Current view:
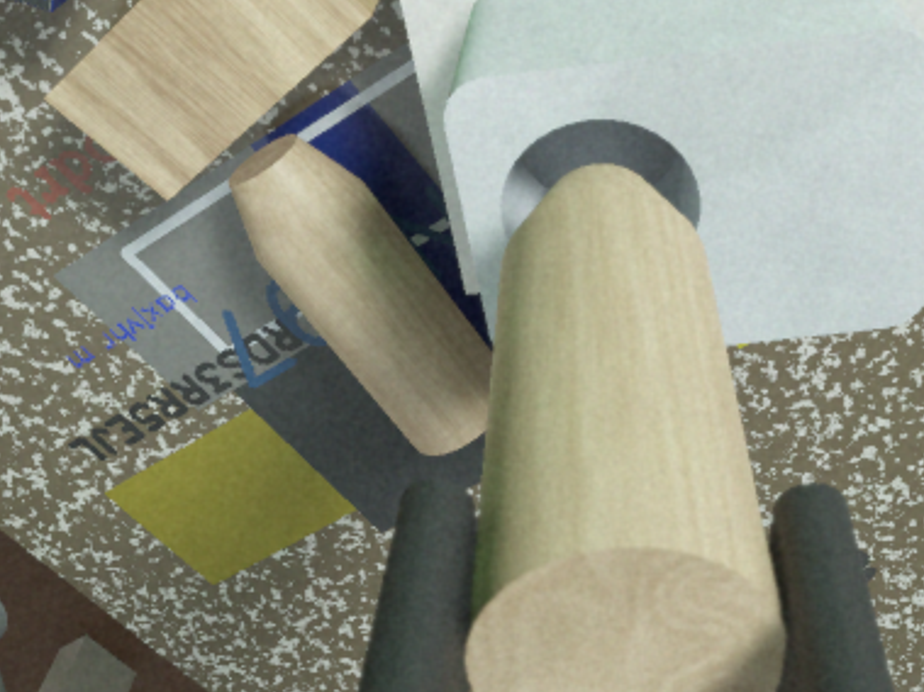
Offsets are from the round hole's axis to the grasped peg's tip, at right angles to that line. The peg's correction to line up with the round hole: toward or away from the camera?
Away
